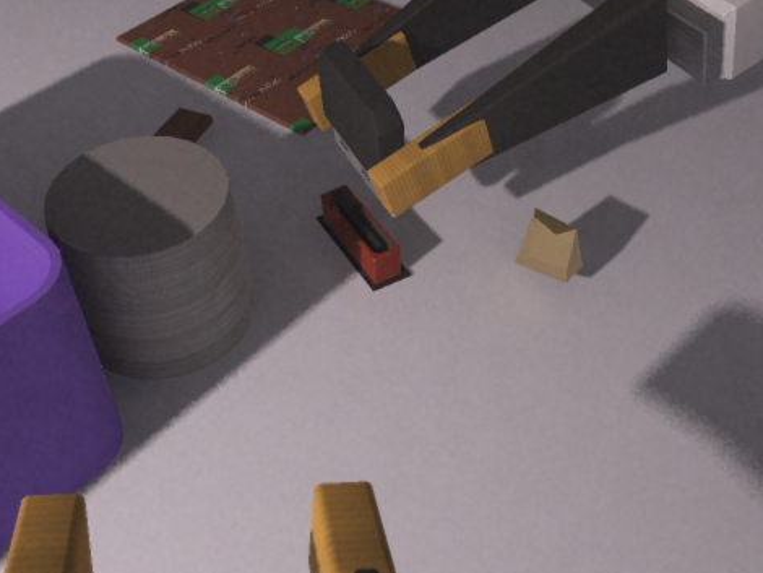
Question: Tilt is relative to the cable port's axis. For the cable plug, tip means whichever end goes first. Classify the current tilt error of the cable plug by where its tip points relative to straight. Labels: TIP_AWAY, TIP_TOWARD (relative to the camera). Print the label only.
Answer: TIP_AWAY

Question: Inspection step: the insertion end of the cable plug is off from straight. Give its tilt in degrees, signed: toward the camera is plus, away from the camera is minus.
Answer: -7°

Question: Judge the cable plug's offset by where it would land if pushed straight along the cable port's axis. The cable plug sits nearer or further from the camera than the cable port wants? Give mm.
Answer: Further, 6 mm.

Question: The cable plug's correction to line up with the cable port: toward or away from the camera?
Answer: Toward

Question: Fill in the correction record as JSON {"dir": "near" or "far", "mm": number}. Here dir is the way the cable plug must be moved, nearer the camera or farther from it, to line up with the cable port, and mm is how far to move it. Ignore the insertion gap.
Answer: {"dir": "near", "mm": 6}

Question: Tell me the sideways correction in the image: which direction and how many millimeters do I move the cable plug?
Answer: Left, 4 mm
